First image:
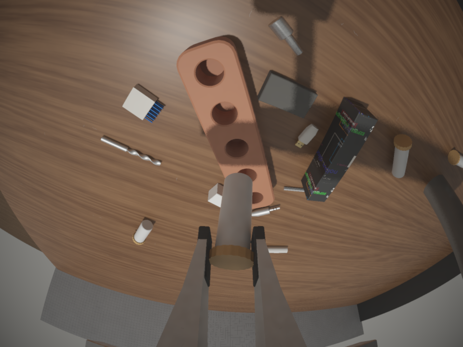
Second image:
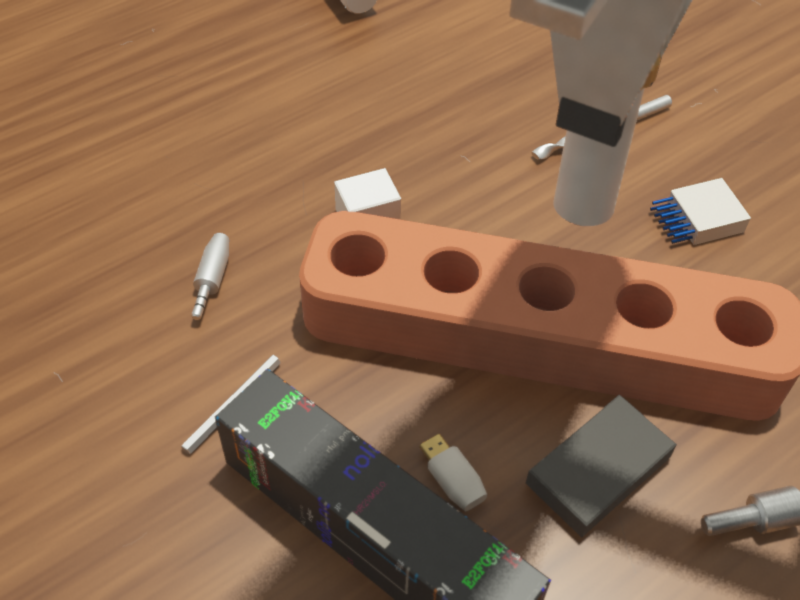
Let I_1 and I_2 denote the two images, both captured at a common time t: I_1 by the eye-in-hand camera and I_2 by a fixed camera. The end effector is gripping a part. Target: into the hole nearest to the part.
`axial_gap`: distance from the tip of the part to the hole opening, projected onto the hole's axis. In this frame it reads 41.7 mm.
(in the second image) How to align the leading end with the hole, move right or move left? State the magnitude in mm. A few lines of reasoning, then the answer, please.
Leading end at [583, 207], hole at [547, 286]
Gap along the axis ≈ 41.7 mm
Pushed straight in, it lands at [562, 293]
Its miss has a component of 16.0 px right
Scale that way ≈ 3.04 px/mm
Offset = 16.0 / 3.04 = 5.3 mm
Answer: 5.3 mm left
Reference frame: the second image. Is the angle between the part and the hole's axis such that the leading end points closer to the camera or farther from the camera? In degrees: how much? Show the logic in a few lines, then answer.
If it were straight, the part would be seen about 44° from end-on
It's seen about 49° from end-on
Its tail end leans 49 - 44 = 5° farther from the camera, so its leading end points closer to the camera
Answer: 5 degrees closer
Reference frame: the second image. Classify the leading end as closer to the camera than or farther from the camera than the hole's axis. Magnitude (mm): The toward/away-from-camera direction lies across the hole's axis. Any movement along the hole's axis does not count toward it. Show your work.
The second image: leading end at [583, 207], hole at [547, 286]
The first image: leading end at [238, 181], hole at [237, 149]
Let g be the gap along the axis, d the offset away from the second image's camera, and s the offset to the right in the second image
s ≈ 5.3 mm
In the second image it looks 25.2 mm out along the axis: 0.63 g + 0.78 d - 0.01 s = 25.2
In the first image it looks 0.3 mm across the axis (right is positive): -0.98 d - 0.18 s = 0.3
Solving: g = 41.7 mm, d = -1.3 mm
Answer: 1.3 mm closer
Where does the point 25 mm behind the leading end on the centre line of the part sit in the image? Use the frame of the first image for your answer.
[235, 214]
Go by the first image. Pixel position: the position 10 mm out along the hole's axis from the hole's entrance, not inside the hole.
[237, 156]
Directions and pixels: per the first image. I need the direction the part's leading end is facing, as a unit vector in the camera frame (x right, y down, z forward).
[0.09, -0.71, 0.70]
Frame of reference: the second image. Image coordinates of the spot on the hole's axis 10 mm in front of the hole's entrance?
[551, 267]
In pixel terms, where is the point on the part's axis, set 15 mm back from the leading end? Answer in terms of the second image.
[591, 168]
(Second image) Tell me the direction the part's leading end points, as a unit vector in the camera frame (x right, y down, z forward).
[-0.02, 0.68, 0.74]
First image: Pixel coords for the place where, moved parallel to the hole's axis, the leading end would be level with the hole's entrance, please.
[237, 143]
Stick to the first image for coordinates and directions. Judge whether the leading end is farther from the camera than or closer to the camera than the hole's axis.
Closer
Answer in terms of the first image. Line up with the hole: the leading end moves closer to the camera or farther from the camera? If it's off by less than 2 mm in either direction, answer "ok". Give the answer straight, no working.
Farther
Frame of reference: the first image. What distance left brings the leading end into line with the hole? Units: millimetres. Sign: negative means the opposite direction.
0.3
